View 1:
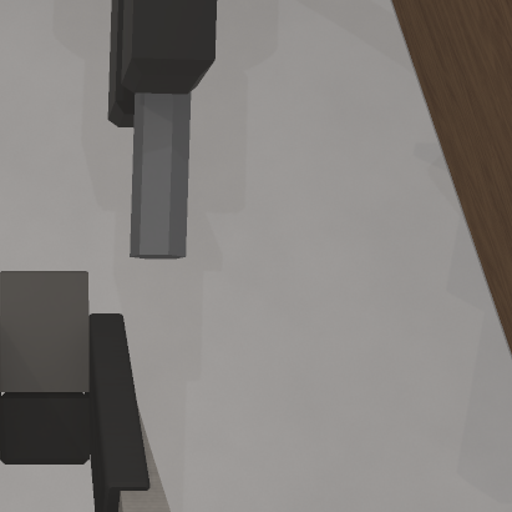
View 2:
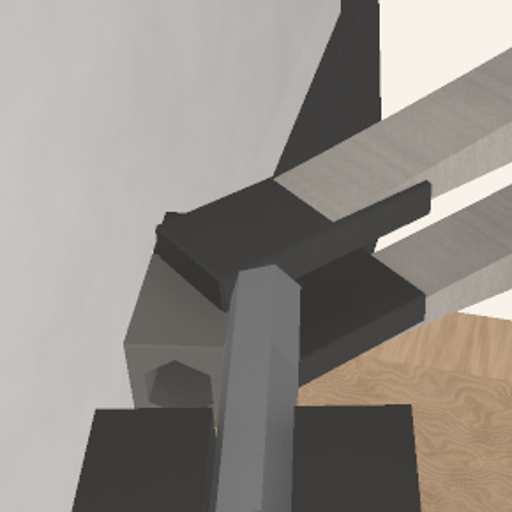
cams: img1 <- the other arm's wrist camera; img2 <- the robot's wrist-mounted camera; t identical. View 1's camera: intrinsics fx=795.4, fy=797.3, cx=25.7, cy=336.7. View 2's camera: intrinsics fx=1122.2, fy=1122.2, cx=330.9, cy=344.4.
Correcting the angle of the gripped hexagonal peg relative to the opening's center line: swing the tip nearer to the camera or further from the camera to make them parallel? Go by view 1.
Nearer
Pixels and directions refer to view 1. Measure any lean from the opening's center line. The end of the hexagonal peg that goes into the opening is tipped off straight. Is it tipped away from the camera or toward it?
away
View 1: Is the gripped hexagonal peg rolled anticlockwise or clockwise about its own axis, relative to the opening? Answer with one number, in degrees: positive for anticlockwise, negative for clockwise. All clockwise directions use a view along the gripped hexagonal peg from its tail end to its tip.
-18
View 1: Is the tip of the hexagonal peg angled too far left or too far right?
Too far left
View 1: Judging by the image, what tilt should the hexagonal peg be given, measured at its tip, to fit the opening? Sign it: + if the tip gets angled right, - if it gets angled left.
2°
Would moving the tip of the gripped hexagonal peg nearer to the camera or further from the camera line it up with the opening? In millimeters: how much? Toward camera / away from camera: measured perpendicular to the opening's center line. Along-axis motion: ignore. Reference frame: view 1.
Further, 12.8 mm
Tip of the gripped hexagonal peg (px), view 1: (157,256)
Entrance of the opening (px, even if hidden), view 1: (43,276)
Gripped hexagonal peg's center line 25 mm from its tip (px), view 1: (161,119)
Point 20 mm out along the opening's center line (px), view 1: (43,178)
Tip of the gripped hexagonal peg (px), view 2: (265,292)
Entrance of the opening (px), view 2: (179,388)
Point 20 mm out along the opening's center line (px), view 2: (154,485)
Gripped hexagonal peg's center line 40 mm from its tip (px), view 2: (251,502)
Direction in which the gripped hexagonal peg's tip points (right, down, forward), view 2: [-0.01, -0.63, 0.78]
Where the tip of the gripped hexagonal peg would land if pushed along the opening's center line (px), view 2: (266,286)
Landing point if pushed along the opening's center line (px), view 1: (157,264)
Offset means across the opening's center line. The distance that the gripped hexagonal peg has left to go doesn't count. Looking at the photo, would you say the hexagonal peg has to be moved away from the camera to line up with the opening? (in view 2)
Yes
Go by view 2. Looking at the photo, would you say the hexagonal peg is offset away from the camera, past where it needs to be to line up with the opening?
No
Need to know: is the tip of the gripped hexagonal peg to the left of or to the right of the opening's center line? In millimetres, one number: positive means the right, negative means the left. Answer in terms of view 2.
9.3
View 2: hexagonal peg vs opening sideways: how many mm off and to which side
9.3 mm, right
